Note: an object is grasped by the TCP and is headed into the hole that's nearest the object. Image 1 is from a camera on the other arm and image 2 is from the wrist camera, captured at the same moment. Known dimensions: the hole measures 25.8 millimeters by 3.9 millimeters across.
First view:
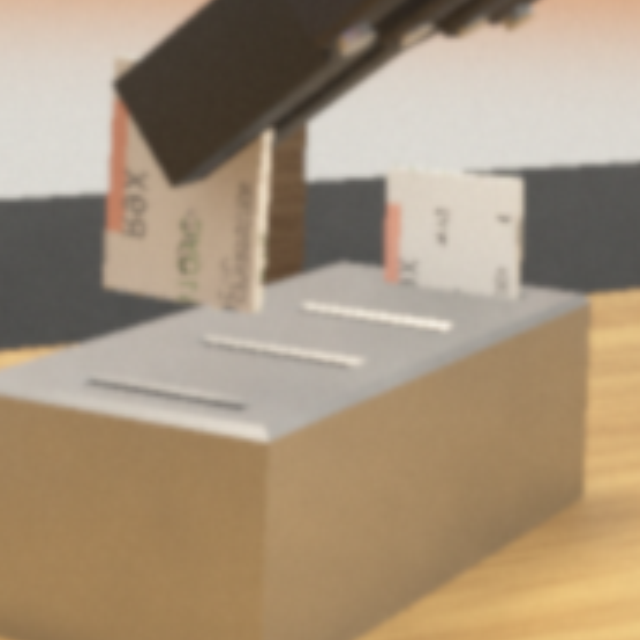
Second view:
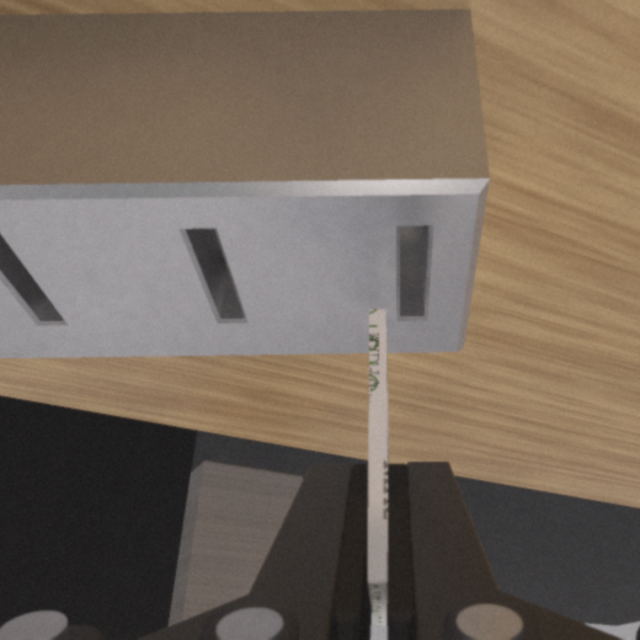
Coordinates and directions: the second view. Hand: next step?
Move the object 5.0 mm right and 0.9 mm to the near side. Then push it straight in.

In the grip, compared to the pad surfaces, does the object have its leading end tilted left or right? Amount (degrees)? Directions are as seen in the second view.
0°
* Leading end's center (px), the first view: (181, 299)
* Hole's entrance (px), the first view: (164, 391)
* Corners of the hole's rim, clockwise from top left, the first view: (76, 380), (93, 375), (255, 402), (239, 408)
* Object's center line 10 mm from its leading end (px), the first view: (185, 226)
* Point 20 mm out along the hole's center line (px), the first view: (168, 243)
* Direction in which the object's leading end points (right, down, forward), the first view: [-0.06, 0.99, 0.10]
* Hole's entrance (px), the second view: (413, 277)
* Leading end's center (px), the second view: (379, 352)
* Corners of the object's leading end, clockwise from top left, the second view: (369, 308), (385, 307), (388, 388), (374, 389)
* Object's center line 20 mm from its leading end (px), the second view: (380, 498)
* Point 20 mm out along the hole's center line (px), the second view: (417, 407)
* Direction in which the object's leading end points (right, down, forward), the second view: [-0.01, -0.78, 0.63]
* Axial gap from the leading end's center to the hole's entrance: 11.5 mm
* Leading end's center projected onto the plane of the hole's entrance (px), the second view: (379, 281)
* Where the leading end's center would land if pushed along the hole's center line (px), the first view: (179, 383)

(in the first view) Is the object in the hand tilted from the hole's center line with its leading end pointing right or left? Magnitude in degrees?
1° left

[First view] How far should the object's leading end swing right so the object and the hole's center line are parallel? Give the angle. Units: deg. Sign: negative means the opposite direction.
+1

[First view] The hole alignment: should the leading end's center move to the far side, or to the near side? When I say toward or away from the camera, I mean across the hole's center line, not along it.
Near side

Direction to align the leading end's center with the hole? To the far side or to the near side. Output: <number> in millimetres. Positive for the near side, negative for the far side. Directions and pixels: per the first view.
+4.7
